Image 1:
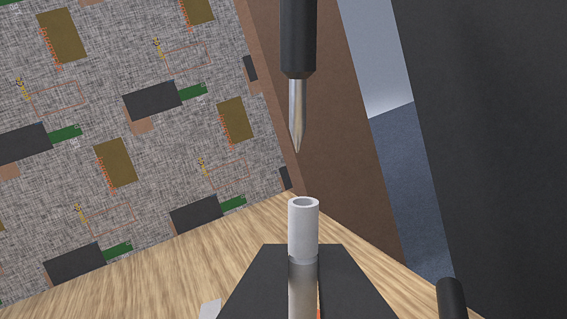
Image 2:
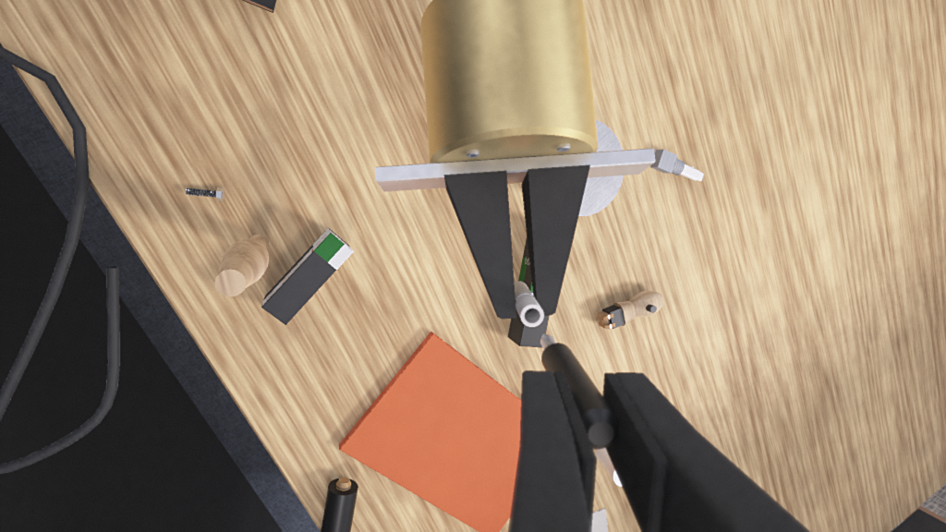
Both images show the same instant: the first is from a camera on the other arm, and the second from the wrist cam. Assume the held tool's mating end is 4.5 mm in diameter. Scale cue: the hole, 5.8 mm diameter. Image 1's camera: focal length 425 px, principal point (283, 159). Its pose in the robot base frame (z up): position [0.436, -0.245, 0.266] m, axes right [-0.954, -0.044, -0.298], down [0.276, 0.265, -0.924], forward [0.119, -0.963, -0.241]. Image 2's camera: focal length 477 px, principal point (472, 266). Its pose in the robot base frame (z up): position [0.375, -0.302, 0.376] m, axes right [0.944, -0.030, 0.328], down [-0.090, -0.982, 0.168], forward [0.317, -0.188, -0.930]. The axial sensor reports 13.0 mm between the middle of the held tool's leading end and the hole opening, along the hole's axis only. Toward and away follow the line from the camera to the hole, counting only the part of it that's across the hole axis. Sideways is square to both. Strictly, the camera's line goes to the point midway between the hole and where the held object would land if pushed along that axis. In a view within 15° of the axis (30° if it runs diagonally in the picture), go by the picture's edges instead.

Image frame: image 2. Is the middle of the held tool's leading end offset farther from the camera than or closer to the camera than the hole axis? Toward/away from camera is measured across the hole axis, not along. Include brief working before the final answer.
Image 2: tip at (543, 334), hole at (532, 315)
Image 1: tip at (297, 152), hole at (303, 201)
Let g be the gap along the axis, d the offset away from image 2's camera, and s the offset to the right in image 2
s ≈ 0.2 mm
In image 2 it looks 7.3 mm out along the axis: 0.33 g + 0.95 d = 7.3
In image 1 it looks 13.1 mm out along the axis: 0.93 g + 0.32 d - 0.17 s = 13.1
Solving: g = 13.0 mm, d = 3.2 mm
Answer: farther
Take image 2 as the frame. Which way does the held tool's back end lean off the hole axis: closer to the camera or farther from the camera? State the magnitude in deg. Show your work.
If it were straight, the held tool would be seen about 22° from end-on
It's seen about 21° from end-on
Its back end leans 22 - 21 = 1° closer to the camera, so its tip points farther from the camera
Answer: closer, 1 degree
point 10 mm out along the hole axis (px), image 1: (303, 166)
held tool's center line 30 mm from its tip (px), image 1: (298, 36)
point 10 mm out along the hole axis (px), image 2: (537, 324)
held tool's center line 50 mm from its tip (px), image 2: (582, 401)
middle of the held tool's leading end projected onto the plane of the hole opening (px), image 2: (537, 322)
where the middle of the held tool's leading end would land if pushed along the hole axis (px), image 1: (297, 198)
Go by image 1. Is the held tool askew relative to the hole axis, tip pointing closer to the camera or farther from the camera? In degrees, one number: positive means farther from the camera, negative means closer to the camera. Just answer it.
1
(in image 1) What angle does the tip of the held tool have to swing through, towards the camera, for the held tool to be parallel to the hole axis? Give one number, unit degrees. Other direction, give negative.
1
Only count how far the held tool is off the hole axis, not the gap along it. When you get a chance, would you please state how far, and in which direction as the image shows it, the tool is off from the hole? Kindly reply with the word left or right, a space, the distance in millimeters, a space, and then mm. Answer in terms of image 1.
left 1.7 mm
